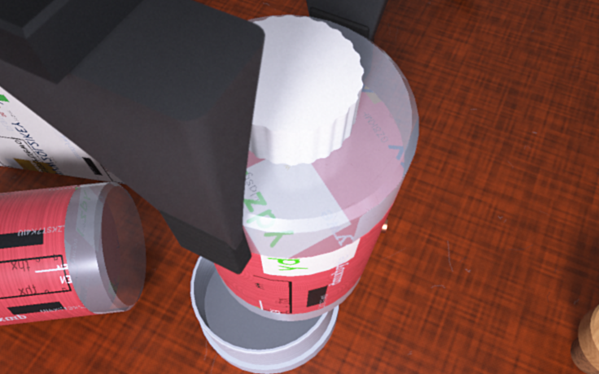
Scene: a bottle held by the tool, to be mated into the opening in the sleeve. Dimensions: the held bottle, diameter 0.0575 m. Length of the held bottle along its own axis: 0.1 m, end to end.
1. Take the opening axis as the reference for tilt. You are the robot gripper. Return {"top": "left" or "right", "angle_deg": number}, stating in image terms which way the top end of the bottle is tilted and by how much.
{"top": "right", "angle_deg": 2}
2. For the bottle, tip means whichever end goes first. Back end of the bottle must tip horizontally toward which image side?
Left
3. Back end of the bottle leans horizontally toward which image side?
Right
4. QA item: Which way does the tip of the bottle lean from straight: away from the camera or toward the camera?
The tip leans 6° away from the camera.
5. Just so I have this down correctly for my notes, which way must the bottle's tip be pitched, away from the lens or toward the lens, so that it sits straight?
Toward
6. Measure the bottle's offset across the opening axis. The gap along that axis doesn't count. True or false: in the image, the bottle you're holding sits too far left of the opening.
False
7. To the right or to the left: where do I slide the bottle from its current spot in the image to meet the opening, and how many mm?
To the left, 14.1 mm
